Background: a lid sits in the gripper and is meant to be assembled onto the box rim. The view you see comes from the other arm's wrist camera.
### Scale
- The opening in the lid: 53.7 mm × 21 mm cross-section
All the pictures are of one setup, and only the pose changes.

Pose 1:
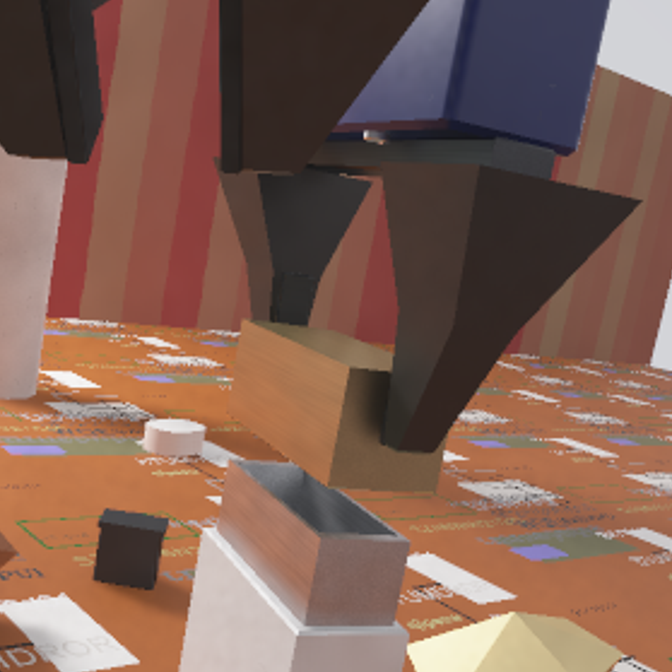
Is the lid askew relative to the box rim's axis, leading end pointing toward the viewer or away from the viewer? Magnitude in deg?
0°
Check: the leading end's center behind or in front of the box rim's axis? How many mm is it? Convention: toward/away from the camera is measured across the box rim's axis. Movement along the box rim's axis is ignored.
0.1 mm behind
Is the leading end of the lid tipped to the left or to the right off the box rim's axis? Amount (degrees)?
0°
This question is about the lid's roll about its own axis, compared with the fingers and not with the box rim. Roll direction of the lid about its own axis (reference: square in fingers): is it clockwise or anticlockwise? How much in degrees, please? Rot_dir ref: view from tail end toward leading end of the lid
0°
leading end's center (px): (320, 450)
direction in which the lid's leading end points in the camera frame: [-0.17, 0.97, 0.17]

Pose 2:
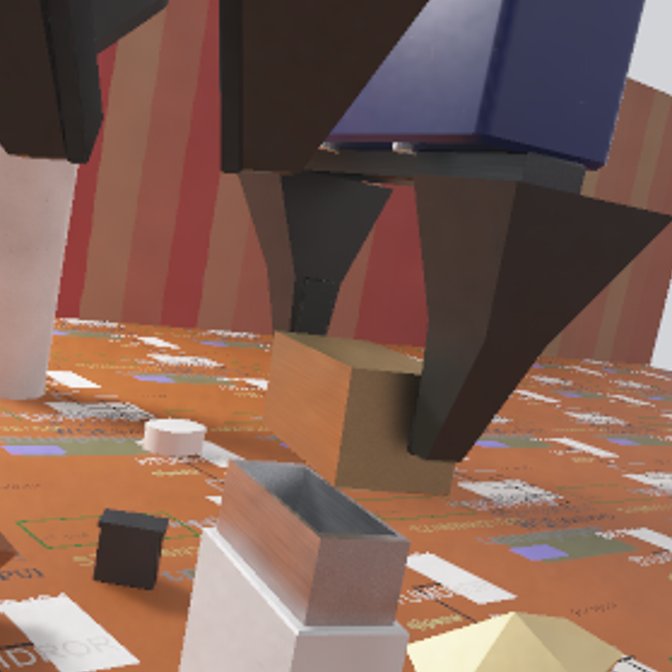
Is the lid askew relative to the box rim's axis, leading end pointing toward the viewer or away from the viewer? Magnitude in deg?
1° toward
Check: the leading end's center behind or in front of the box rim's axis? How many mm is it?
2.5 mm behind
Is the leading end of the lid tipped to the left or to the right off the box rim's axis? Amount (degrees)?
2° right
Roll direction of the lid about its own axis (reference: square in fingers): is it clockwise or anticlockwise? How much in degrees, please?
8° clockwise
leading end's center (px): (345, 456)
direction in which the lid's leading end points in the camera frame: [-0.13, 0.98, 0.15]

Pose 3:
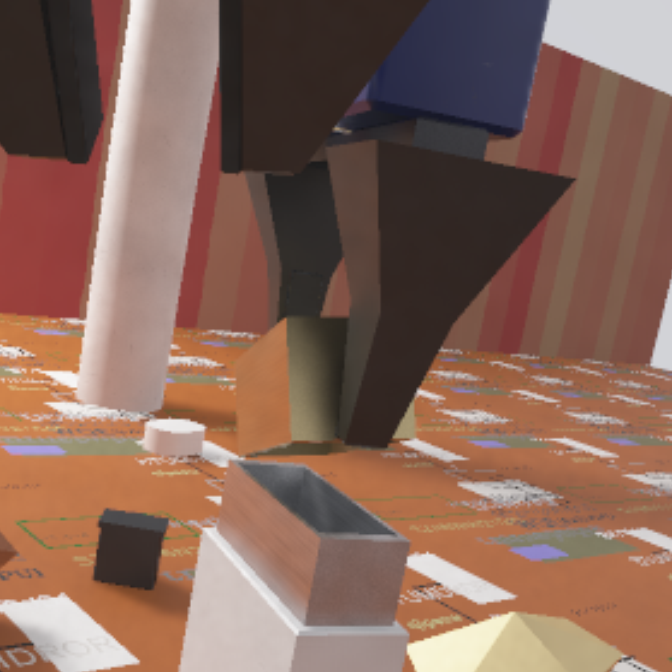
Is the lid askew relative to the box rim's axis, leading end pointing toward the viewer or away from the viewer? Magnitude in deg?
15° toward
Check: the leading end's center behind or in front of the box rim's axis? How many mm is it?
4.6 mm in front
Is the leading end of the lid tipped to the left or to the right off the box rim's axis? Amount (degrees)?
13° right
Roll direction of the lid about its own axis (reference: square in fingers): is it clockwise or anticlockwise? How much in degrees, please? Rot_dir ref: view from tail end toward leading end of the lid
1° anticlockwise
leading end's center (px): (316, 449)
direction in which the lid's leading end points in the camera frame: [0.04, 0.99, -0.11]

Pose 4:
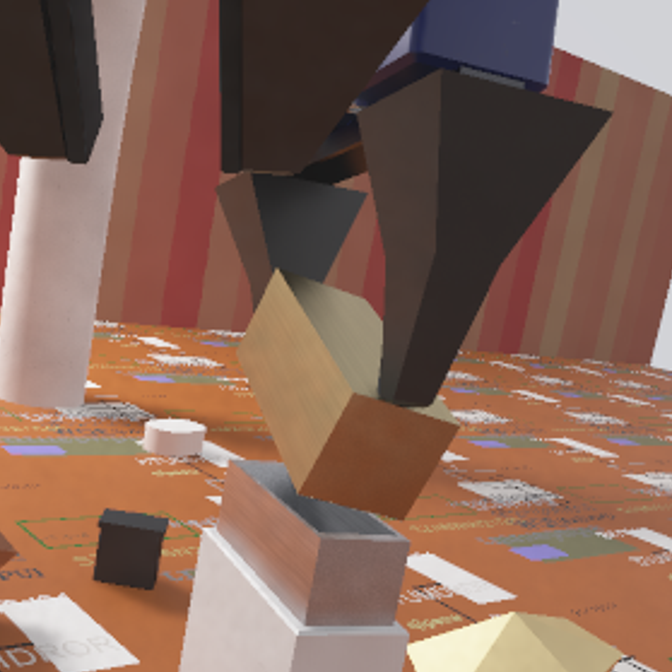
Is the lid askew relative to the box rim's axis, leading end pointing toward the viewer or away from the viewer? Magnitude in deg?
12° away
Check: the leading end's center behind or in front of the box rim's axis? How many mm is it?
1.1 mm in front
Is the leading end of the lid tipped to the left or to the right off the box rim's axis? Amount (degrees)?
16° left
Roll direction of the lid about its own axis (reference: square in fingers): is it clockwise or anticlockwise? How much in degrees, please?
5° anticlockwise
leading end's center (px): (311, 430)
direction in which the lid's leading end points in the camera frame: [-0.42, 0.83, 0.37]

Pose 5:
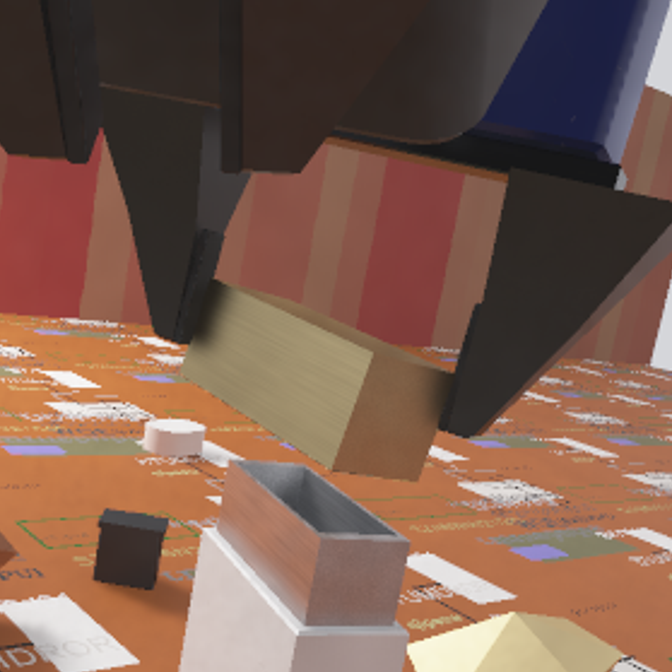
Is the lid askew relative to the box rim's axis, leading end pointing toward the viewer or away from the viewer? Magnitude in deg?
1° toward
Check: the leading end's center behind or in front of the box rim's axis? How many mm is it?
3.2 mm in front
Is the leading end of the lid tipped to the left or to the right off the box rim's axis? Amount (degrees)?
9° left
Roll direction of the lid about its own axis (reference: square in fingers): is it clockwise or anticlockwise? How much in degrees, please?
27° clockwise
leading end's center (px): (289, 425)
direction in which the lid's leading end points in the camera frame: [-0.32, 0.93, 0.16]

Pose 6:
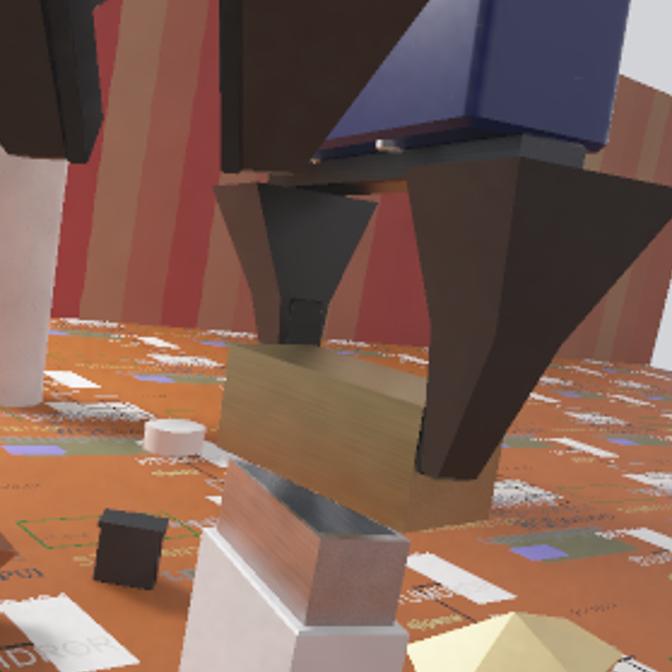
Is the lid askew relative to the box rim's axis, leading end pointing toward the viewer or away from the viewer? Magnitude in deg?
1° away
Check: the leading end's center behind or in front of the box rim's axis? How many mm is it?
11.7 mm in front
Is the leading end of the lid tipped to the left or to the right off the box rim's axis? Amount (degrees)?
2° right
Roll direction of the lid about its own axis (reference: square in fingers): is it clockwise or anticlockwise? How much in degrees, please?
17° anticlockwise
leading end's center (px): (342, 481)
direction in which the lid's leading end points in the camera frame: [-0.13, 0.97, 0.19]

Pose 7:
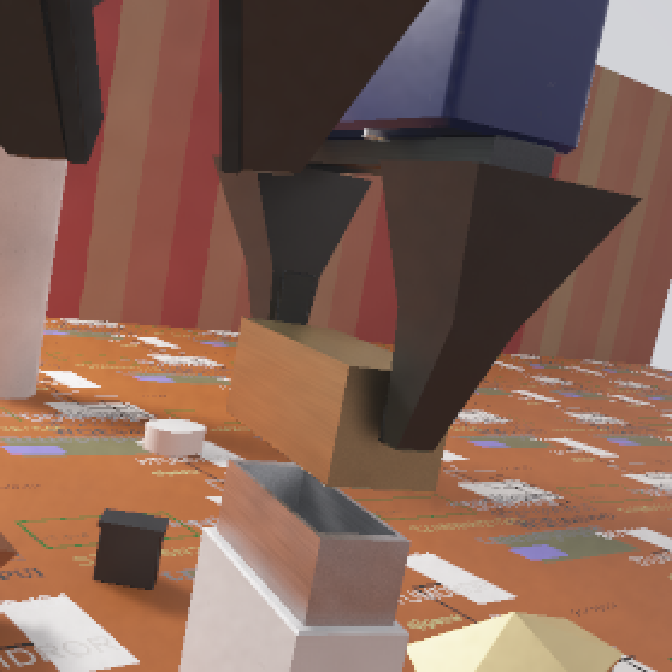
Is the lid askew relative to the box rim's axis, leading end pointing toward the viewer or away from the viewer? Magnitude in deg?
0°
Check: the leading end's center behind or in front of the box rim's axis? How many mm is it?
0.0 mm
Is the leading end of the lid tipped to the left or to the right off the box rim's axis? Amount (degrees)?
0°
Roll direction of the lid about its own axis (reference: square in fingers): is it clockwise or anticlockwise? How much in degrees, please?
0°
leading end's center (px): (320, 449)
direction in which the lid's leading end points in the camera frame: [-0.17, 0.97, 0.17]
